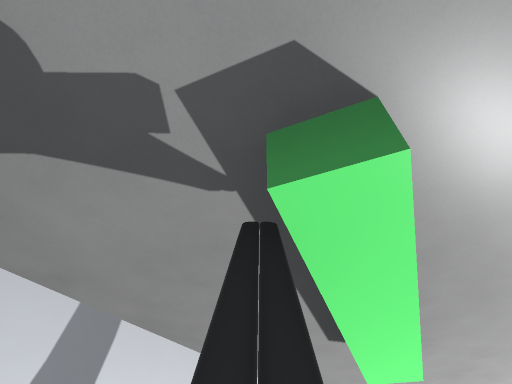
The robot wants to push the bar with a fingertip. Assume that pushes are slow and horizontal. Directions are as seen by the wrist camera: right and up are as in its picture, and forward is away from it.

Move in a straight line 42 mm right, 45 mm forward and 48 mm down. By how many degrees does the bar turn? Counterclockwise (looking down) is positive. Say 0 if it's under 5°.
0

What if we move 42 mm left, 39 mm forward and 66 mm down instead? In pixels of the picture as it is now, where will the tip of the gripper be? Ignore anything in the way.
[173, 350]

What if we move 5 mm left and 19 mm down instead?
[244, 279]
